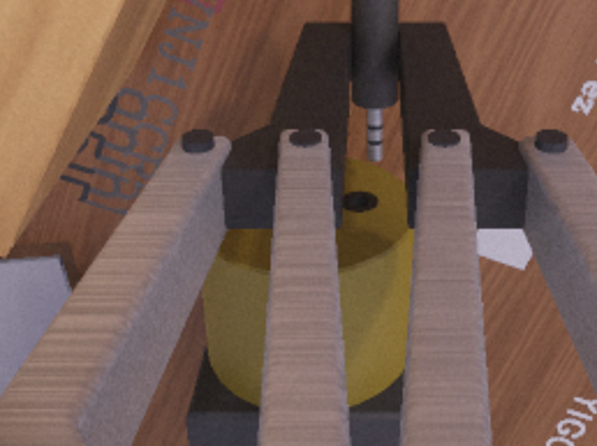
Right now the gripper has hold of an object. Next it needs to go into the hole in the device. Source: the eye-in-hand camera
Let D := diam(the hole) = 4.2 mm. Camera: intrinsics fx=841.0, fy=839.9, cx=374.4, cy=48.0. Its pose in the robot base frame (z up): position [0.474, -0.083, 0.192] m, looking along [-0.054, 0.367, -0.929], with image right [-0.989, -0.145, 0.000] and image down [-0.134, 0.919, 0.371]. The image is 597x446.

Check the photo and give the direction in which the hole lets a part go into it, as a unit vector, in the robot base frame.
[-0.14, 0.99, 0.00]

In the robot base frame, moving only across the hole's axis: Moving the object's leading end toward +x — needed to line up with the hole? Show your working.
Move to the right ≈ -3.3 mm, along [-0.99, -0.14, -0.01]
Move further from the camera ≈ -4.5 mm, along [0.01, 0.00, -1.00]
x: -3.3 × -0.99 + -4.5 × 0.01 = 3.2 mm
Answer: Yes

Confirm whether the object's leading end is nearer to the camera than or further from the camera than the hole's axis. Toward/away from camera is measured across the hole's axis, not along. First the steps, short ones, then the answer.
Tip at [374, 159], hole at [359, 201]
Gap along the axis ≈ 7.6 mm
Pushed straight in, it lands at [374, 190]
Its miss has a component of 11.3 px further from the camera
Scale that way ≈ 2.51 px/mm
Offset = 11.3 / 2.51 = 4.5 mm
Answer: Further

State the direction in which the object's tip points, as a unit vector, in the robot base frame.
[-0.14, 0.99, 0.00]

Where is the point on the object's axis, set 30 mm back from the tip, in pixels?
[374, 26]

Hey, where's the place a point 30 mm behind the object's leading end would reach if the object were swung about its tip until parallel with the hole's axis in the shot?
[374, 26]

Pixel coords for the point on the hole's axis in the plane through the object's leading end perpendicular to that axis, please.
[359, 170]
